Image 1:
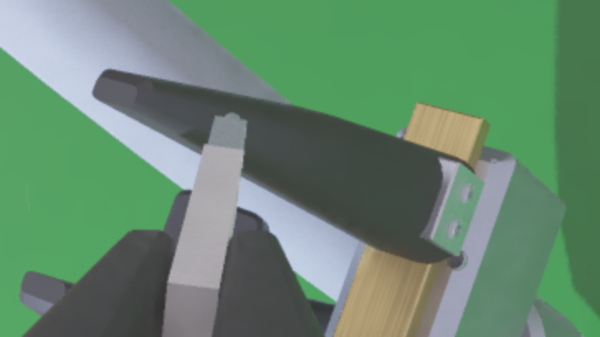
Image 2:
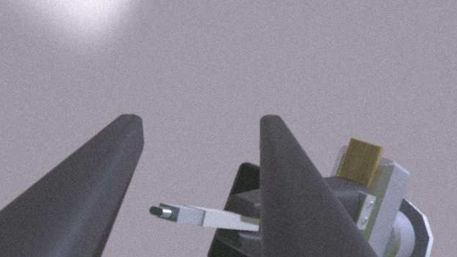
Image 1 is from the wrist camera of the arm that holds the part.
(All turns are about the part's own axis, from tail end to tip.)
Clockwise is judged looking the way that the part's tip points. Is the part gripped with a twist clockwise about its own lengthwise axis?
yes

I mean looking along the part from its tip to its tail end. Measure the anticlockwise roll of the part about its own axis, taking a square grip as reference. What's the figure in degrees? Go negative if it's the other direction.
+8
